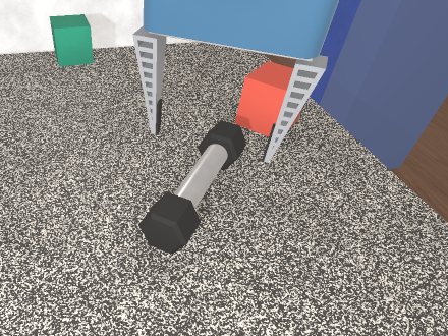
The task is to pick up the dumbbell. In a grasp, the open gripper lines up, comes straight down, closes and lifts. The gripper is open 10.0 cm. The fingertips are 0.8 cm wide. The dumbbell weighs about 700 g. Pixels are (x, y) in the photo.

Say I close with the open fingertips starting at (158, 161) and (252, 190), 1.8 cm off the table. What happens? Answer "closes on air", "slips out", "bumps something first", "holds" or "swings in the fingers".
holds
